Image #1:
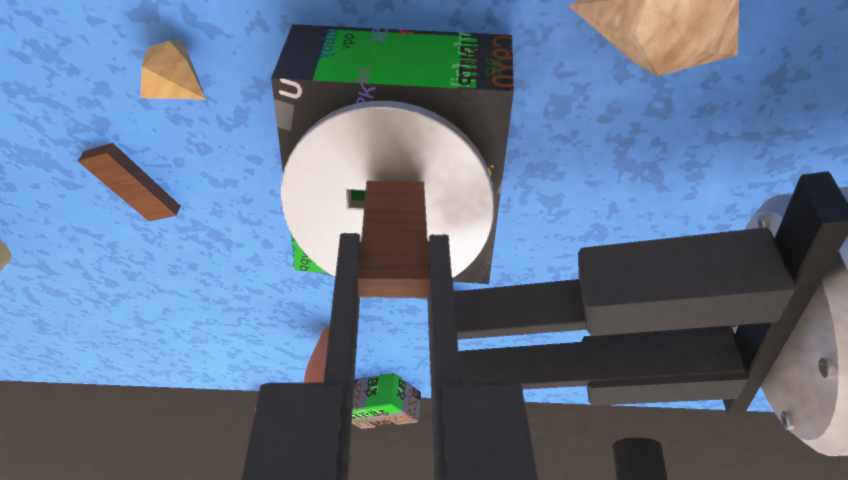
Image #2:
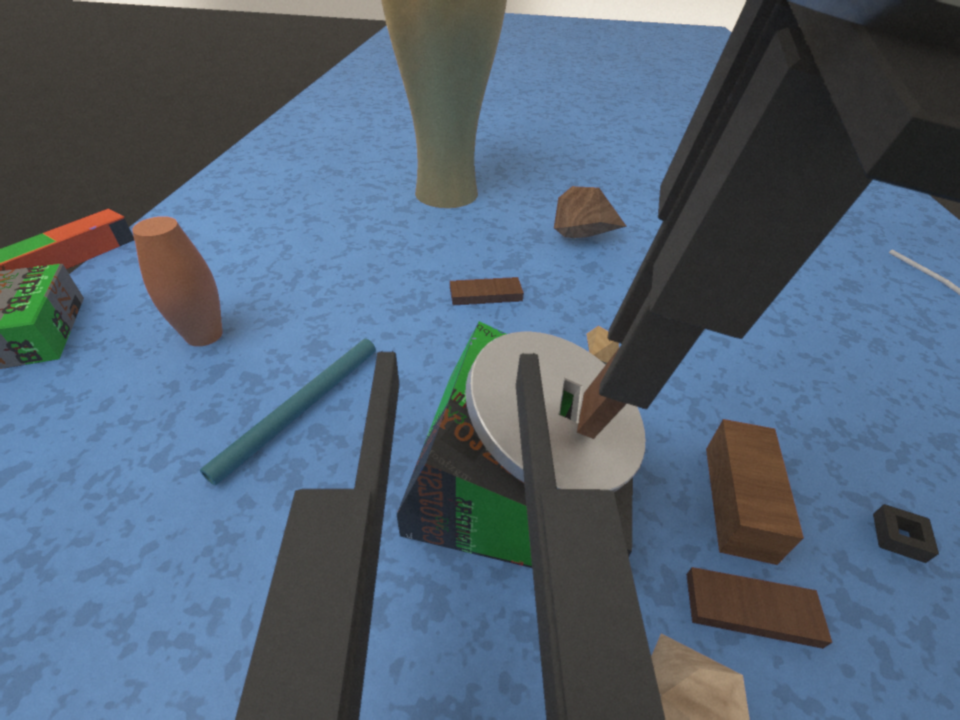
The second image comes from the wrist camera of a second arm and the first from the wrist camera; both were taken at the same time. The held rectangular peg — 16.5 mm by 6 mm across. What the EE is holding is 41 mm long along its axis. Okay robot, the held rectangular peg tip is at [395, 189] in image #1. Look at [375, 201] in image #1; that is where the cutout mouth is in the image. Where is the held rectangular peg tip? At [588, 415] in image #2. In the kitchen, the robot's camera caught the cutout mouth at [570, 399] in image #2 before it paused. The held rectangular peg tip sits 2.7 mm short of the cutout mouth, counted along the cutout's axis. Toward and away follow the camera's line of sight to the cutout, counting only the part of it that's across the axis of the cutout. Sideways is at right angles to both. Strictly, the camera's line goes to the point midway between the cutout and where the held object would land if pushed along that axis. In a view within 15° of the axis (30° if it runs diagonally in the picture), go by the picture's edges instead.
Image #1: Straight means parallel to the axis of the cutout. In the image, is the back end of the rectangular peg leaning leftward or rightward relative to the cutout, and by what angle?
Rightward, 7°
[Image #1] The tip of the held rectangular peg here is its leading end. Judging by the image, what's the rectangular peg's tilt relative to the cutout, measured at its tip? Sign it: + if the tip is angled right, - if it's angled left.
-7°
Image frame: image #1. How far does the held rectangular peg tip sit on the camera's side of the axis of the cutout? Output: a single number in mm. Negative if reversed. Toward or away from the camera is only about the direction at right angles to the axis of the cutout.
7.0
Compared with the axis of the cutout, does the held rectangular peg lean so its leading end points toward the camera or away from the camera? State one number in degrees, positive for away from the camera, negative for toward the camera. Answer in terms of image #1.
-3
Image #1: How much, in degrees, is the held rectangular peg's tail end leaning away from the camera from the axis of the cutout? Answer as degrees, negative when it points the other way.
3
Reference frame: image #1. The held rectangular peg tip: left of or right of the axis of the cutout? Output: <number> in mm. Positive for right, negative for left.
4.7
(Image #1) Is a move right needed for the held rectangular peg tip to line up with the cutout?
No
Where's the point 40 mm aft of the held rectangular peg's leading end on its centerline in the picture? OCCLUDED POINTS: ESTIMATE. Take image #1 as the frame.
[393, 285]
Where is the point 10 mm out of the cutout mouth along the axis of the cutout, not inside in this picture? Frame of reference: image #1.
[370, 218]
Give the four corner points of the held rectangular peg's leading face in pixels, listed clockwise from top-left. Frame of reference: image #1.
[366, 180], [424, 181], [423, 198], [366, 198]
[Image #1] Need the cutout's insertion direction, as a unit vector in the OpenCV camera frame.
[0.08, -0.56, 0.82]
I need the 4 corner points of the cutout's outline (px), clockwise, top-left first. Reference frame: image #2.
[565, 378], [581, 385], [577, 422], [559, 414]
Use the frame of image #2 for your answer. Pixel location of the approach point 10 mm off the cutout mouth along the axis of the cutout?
[585, 382]
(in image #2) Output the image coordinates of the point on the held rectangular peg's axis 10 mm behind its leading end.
[602, 399]
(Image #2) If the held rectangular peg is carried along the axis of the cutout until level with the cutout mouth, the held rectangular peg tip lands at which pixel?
[584, 419]
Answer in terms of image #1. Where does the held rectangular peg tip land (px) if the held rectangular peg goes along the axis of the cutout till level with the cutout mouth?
[396, 185]
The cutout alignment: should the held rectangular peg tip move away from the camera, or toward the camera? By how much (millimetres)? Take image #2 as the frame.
Away, 3.3 mm
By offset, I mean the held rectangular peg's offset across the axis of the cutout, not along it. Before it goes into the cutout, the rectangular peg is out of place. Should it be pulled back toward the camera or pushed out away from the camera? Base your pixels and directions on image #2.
Pushed out
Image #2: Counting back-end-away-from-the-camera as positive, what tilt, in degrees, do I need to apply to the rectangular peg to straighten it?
7 degrees
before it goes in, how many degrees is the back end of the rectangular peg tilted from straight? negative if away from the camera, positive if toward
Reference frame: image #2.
+7°
